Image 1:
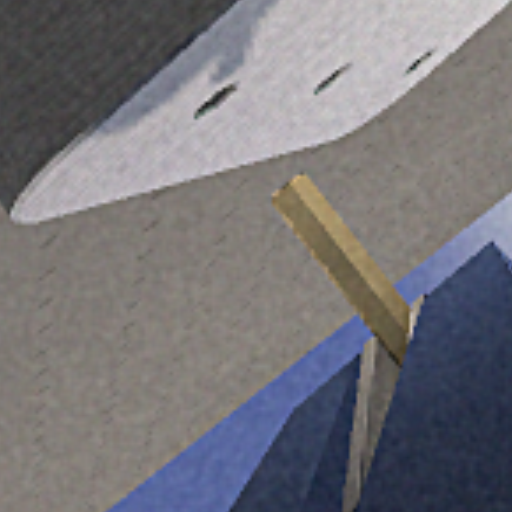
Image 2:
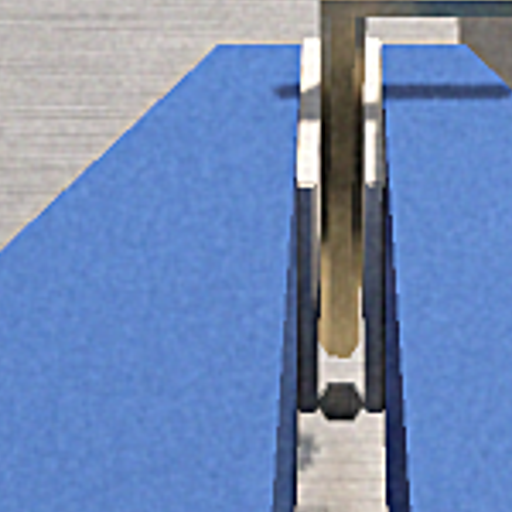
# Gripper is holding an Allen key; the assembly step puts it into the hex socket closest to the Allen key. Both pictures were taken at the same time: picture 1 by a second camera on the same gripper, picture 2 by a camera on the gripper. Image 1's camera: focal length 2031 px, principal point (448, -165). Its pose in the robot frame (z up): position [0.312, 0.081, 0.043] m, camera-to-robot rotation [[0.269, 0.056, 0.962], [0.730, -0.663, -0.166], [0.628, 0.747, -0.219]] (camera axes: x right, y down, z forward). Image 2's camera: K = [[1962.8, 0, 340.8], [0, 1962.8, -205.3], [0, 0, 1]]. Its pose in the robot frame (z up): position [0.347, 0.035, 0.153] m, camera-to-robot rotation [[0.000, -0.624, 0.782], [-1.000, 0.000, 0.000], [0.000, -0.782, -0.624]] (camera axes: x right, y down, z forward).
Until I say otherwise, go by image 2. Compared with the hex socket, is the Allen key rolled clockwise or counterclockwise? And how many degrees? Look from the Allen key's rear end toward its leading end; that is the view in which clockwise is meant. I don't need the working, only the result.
0°
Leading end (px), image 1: (286, 186)
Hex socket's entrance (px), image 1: (217, 99)
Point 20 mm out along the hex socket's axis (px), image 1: (403, 336)
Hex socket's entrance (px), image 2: (340, 401)
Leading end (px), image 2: (339, 344)
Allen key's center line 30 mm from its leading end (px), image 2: (342, 74)
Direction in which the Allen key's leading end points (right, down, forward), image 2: [-0.01, 0.79, 0.62]
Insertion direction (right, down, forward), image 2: [0.00, 0.78, 0.62]
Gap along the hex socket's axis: 7.5 mm
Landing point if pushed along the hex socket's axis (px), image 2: (339, 401)
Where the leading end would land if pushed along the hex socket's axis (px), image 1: (218, 98)
